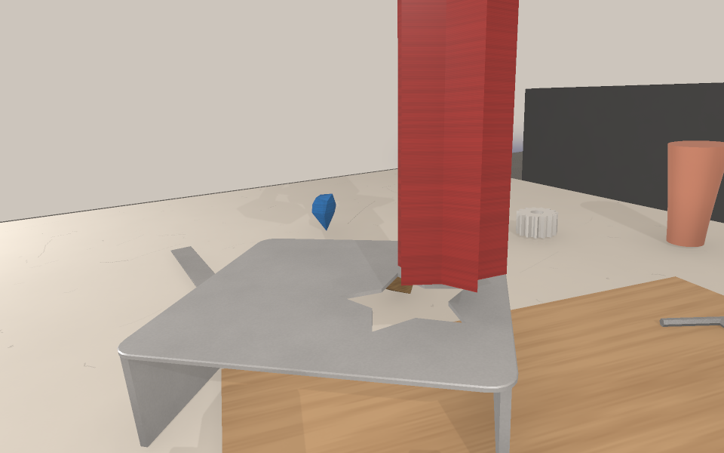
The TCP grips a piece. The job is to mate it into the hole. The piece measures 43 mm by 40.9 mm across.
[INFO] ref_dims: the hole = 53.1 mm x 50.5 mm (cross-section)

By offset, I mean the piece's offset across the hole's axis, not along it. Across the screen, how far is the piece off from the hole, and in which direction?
15.1 mm to the right

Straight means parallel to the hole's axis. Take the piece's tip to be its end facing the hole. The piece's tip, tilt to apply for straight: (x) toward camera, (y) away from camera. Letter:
y

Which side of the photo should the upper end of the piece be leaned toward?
The left.
